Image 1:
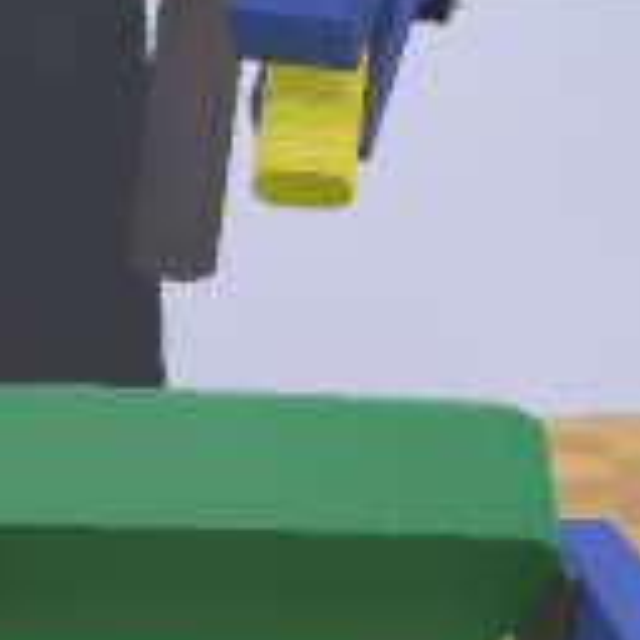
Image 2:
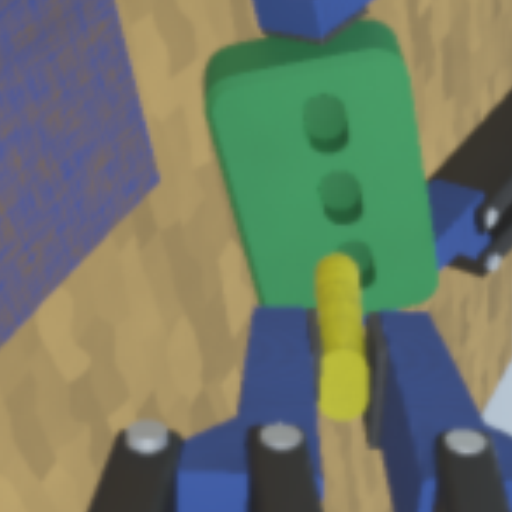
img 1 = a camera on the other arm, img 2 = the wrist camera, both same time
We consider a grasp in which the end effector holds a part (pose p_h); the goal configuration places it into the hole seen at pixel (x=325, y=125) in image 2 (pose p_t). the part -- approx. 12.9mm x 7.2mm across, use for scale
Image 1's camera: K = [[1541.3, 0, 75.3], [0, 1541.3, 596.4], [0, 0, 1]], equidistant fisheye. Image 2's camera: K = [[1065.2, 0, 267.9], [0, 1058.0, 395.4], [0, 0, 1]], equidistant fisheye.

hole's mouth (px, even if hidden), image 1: x=395, y=469
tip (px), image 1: x=302, y=190
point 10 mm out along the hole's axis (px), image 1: x=389, y=390
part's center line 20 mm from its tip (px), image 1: x=315, y=76
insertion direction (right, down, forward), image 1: [-0.02, 0.93, -0.38]
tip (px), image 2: x=336, y=287
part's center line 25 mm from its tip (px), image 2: x=341, y=371
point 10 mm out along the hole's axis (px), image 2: x=330, y=152
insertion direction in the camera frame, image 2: [-0.04, -0.70, 0.71]
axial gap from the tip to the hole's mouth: 0.0401 m
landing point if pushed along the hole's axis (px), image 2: x=318, y=162
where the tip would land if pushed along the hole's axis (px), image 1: x=319, y=478
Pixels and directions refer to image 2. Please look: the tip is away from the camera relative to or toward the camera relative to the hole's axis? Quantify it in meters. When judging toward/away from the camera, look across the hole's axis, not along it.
away, 0.0083 m
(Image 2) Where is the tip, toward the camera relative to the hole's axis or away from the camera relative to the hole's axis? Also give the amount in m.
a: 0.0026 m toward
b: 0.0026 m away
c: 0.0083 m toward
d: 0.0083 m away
d
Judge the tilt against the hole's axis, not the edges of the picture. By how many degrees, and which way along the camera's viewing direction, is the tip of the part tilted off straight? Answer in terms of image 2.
9° away from the camera
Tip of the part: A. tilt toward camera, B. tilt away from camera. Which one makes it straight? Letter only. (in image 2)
A
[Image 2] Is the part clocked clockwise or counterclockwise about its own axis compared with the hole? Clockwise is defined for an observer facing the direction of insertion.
clockwise
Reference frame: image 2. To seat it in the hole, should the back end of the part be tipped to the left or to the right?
right
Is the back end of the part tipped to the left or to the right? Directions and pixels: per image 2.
left
